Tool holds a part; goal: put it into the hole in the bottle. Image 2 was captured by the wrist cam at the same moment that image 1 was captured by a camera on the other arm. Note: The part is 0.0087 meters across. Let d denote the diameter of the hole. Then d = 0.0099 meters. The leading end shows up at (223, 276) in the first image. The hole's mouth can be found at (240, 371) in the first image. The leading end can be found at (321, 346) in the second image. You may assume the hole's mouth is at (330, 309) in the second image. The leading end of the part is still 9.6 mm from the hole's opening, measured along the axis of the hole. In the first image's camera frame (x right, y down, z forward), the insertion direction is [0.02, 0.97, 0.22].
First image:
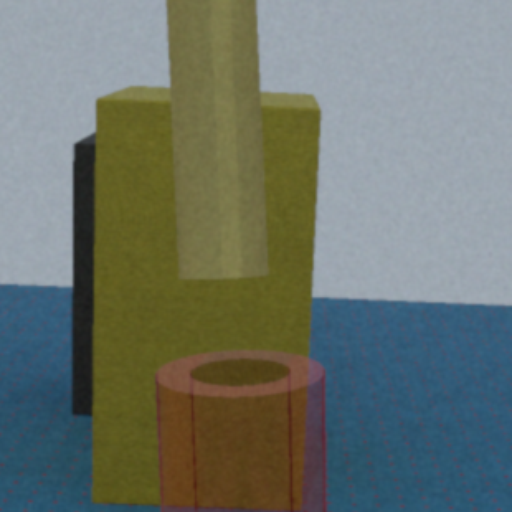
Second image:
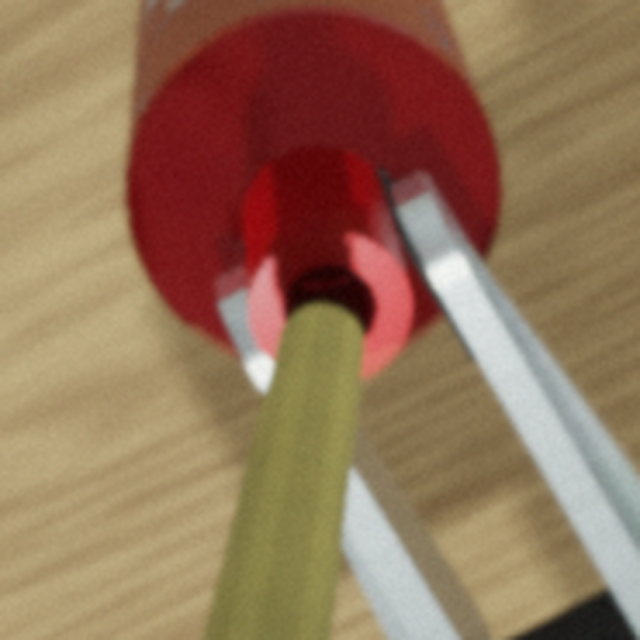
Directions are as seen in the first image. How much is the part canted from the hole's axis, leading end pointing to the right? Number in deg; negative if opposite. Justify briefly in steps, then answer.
Leading end at (223, 276)
20 mm back along its center line: (214, 68)
If it were straight, that would be at (217, 67)
The difference has a component of 3.3 px to the left
At about 10.56 px/mm, that's 3.3 / 10.56 = 0.3 mm
Its rear end leans asin(0.3 / 20) = 1° that way, so its leading end points to the right
Answer: +1
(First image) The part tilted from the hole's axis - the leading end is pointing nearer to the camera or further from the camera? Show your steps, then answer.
If it were straight, the part would be seen about 79° from end-on
It's seen about 87° from end-on
Its rear end leans 87 - 79 = 8° further from the camera, so its leading end points nearer to the camera
Answer: nearer
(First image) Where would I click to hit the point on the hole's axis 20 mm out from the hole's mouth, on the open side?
(234, 169)
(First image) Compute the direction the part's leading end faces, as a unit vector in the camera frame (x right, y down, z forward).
[0.04, 1.00, 0.07]
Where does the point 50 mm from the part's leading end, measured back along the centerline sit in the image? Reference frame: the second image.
(294, 496)
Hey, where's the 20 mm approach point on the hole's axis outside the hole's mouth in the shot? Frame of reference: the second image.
(340, 382)
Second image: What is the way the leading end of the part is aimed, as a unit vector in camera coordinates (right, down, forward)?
[0.05, -0.24, 0.97]
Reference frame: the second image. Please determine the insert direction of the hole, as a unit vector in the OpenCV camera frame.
[-0.04, -0.36, 0.93]
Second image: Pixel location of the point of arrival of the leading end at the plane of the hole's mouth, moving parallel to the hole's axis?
(317, 313)
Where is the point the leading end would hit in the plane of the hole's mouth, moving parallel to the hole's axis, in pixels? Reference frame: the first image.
(226, 371)
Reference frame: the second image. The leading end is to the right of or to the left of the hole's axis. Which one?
left
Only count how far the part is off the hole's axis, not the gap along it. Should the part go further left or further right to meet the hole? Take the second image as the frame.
right
